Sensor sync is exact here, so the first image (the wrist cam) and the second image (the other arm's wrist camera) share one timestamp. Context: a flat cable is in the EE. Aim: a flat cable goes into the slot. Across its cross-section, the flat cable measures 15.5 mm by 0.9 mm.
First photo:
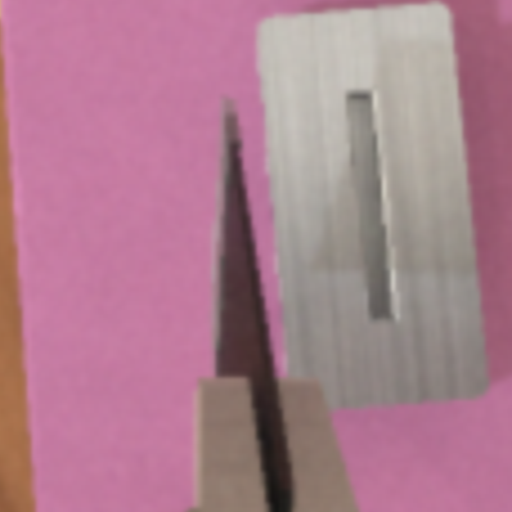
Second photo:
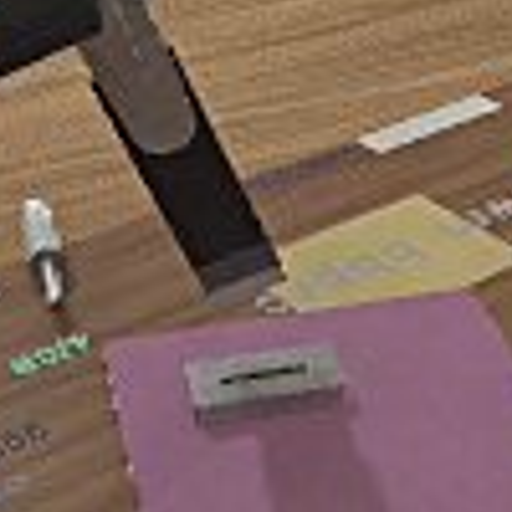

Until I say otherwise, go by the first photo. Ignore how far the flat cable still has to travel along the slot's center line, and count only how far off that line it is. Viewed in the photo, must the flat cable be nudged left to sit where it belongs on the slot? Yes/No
No
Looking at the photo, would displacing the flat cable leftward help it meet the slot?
No
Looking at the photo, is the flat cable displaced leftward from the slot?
Yes
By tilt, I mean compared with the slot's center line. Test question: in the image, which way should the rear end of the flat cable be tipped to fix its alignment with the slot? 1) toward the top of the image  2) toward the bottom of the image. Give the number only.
1
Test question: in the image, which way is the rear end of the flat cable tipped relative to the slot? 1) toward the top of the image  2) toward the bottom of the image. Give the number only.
2
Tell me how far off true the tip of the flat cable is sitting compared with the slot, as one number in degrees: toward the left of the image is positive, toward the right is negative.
2°
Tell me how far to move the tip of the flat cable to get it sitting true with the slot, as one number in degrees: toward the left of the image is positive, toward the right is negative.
-2°
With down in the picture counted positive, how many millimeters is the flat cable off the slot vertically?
0.7 mm
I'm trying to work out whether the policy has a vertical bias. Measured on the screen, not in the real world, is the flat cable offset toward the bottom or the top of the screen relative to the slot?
Bottom
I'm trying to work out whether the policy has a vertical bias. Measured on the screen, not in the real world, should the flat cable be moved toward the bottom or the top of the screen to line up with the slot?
Top
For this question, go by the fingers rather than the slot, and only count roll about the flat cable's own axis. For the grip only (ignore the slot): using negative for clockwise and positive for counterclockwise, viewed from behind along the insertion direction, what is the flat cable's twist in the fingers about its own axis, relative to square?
-2°
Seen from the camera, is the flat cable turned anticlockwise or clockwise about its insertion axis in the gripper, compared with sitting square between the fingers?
Clockwise
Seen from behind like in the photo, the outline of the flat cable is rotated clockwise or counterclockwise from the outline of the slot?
clockwise
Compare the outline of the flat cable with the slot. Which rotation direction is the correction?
Counterclockwise
